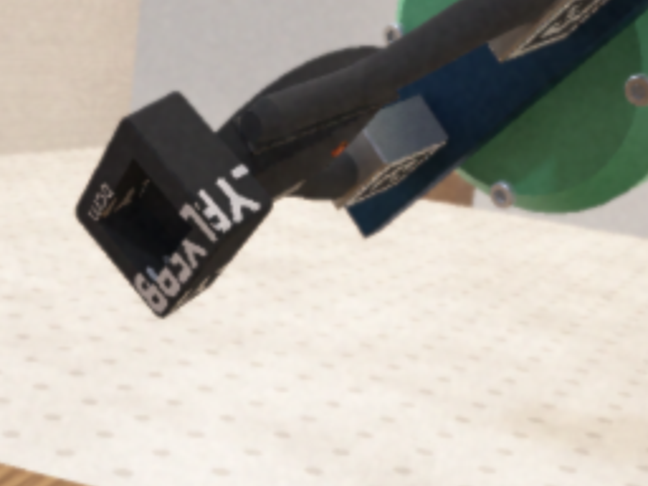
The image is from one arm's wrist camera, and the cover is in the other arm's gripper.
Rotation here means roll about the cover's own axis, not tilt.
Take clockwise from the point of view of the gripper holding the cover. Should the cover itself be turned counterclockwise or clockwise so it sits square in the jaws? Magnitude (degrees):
counterclockwise, 4°
